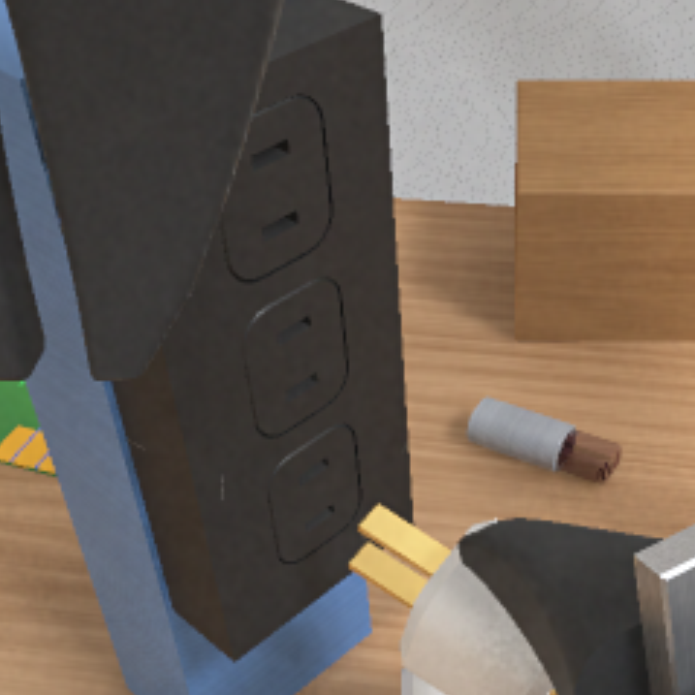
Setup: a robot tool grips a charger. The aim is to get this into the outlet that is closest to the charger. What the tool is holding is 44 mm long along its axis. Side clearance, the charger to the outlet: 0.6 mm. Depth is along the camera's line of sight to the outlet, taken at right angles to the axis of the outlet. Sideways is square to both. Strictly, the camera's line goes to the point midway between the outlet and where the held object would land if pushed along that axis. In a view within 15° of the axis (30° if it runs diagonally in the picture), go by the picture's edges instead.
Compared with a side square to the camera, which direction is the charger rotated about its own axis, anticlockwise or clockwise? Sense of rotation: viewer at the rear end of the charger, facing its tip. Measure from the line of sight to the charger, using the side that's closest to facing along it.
Clockwise
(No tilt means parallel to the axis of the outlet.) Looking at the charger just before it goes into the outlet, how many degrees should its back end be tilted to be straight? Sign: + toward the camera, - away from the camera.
+20°
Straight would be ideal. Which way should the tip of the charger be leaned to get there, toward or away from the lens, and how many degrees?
Away from the lens, 20°
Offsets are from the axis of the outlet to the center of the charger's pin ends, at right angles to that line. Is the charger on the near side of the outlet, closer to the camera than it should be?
Yes
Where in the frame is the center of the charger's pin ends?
(361, 535)
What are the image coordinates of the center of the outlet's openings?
(316, 495)
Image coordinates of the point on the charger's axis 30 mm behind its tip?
(497, 624)
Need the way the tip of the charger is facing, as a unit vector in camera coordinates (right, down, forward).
[-0.83, -0.52, 0.20]
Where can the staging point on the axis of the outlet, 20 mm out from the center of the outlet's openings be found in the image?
(388, 545)
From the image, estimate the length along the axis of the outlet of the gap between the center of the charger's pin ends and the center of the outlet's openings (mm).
16.4 mm
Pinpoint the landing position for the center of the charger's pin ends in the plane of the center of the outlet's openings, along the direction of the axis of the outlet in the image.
(302, 494)
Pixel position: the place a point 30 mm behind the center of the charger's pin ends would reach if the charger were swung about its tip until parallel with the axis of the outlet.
(481, 619)
